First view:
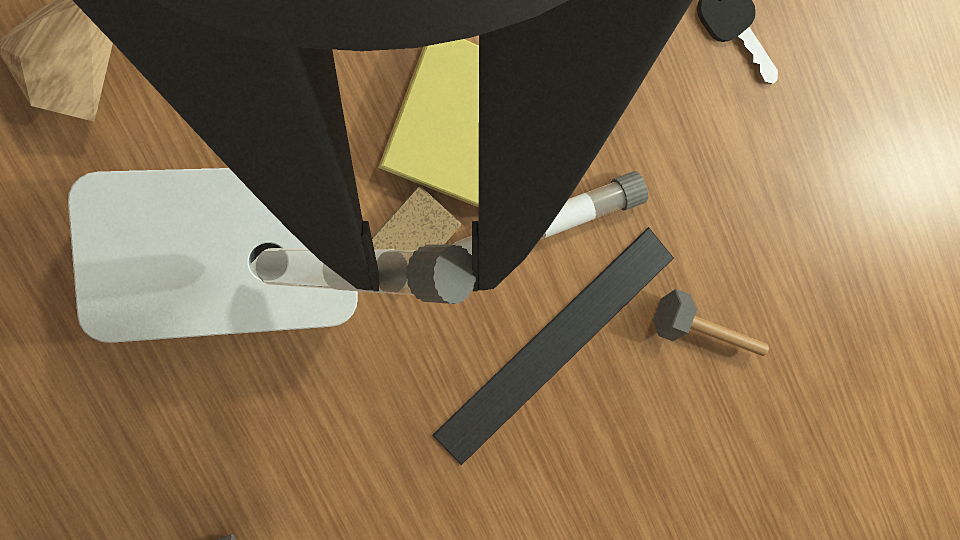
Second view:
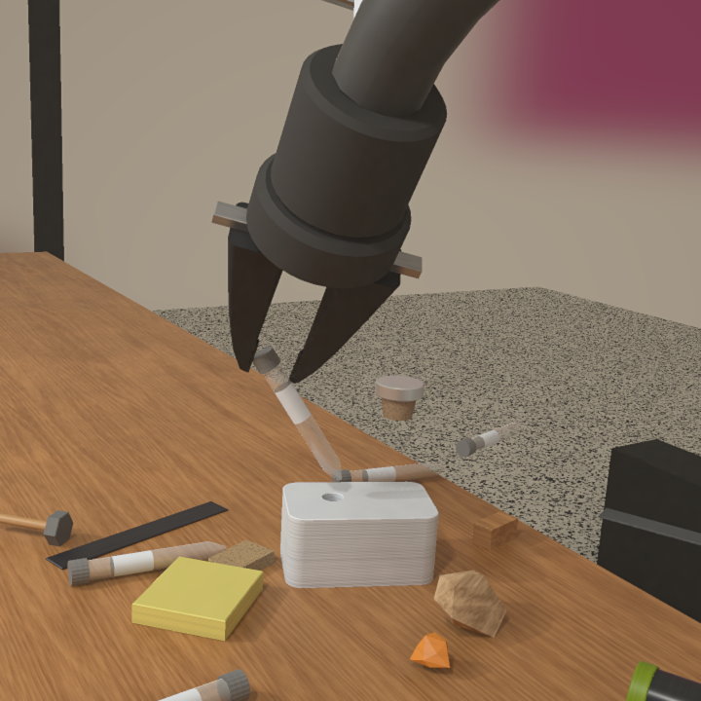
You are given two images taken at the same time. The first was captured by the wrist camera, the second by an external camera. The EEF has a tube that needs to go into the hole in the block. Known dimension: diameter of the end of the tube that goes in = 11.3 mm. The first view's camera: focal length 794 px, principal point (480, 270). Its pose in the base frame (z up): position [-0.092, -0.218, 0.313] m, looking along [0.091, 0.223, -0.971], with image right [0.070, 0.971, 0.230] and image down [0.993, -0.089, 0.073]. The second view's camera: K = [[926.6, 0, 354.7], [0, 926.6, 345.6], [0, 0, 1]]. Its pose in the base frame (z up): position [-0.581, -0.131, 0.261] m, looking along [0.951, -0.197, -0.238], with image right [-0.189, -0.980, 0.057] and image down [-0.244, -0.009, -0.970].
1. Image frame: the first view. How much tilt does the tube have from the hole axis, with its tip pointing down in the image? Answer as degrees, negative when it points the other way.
1

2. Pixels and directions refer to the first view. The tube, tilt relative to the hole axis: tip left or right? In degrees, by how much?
33 degrees left

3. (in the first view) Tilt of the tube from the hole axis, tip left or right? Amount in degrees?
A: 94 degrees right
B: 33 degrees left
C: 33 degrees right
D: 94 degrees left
B

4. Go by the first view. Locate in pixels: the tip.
(255, 265)

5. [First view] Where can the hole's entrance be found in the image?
(268, 261)

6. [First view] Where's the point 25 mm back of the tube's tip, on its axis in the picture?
(299, 267)

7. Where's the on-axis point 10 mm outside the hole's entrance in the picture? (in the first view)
(267, 263)

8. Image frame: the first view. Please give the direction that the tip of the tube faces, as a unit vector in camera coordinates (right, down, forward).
[-0.72, -0.03, 0.70]

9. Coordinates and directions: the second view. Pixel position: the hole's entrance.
(332, 496)

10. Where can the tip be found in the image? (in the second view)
(340, 478)

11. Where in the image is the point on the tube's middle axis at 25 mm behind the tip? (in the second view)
(319, 445)

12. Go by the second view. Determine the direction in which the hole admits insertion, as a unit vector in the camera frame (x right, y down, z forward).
[-0.06, 0.97, 0.24]

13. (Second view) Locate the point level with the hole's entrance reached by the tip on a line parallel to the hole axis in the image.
(339, 496)

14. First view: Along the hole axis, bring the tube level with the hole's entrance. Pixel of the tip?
(256, 263)
